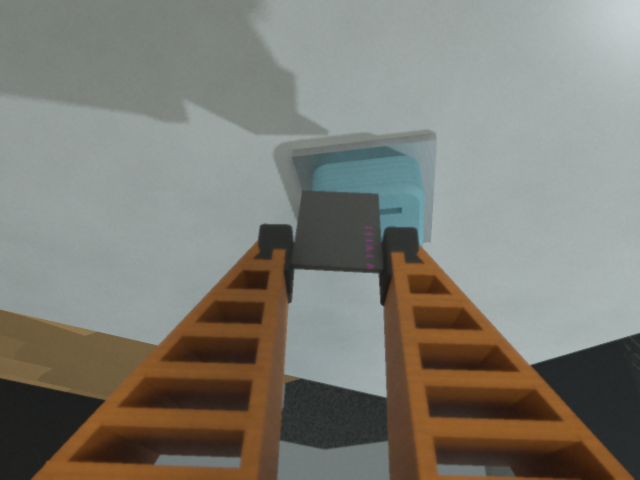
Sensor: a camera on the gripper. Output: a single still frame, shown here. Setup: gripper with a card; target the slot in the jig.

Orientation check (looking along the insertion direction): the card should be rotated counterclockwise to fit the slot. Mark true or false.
True
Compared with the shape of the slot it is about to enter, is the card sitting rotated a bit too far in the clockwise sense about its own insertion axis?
Yes
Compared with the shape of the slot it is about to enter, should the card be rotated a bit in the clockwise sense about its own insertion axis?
No
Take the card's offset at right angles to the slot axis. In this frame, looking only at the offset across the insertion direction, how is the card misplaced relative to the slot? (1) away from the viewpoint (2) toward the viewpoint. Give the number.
2
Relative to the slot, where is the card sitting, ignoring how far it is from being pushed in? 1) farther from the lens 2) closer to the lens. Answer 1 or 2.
2
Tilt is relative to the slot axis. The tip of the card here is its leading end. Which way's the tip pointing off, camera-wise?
Away from the camera.
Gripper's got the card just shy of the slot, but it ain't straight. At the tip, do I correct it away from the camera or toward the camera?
Toward
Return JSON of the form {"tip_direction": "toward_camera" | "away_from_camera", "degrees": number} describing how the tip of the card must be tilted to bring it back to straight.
{"tip_direction": "toward_camera", "degrees": 11}
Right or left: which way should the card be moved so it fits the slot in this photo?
right
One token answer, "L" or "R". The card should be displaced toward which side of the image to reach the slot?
R
